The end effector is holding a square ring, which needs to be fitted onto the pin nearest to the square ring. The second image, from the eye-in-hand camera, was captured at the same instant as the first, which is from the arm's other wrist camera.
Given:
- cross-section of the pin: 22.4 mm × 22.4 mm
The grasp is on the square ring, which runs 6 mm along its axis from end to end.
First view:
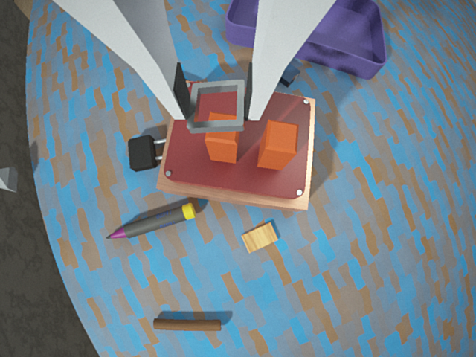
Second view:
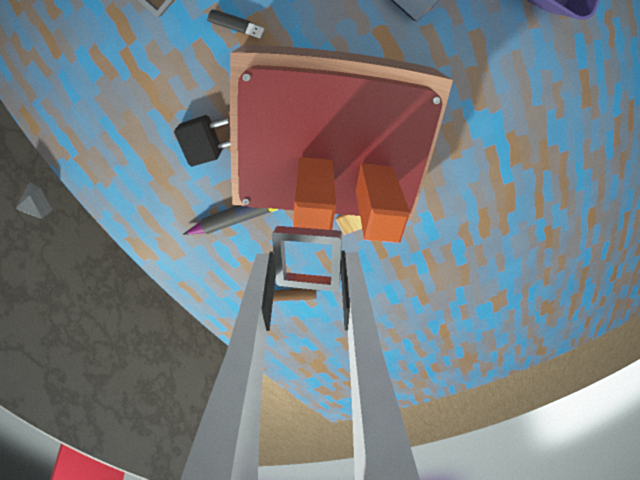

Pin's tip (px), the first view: (223, 126)
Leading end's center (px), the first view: (218, 108)
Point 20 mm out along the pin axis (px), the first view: (222, 114)
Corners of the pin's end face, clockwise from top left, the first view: (212, 112), (238, 116), (234, 140), (207, 137)
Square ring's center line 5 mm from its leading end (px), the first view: (216, 104)
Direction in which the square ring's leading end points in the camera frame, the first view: [0.13, 0.29, 0.95]
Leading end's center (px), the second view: (308, 255)
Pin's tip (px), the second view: (313, 222)
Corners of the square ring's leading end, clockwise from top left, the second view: (275, 225), (342, 230), (340, 283), (279, 277)
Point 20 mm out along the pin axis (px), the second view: (313, 246)
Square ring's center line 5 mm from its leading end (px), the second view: (307, 261)
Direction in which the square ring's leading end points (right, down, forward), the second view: [0.15, -0.54, 0.83]
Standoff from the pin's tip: 27.4 mm
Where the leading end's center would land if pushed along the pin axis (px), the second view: (309, 221)
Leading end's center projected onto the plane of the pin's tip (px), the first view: (220, 125)
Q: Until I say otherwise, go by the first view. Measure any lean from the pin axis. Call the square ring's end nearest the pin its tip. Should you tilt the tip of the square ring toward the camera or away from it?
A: away
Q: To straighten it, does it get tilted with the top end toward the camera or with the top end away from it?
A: Top toward
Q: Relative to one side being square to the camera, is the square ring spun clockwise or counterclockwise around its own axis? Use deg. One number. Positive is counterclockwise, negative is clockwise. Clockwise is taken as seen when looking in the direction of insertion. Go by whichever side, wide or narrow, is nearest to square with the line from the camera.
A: -20
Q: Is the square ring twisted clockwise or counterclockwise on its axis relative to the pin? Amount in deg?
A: Counterclockwise, 7 degrees
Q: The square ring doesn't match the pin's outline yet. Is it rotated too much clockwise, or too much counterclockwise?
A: It's rotated too much counterclockwise.
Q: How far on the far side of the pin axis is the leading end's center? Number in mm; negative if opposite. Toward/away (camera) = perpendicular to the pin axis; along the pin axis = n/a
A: 0.6
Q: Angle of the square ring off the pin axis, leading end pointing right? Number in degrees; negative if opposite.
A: 8
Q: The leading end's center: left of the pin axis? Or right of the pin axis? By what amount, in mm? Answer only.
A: Left, 1.9 mm
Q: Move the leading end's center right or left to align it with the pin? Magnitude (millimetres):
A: Right, 1.9 mm
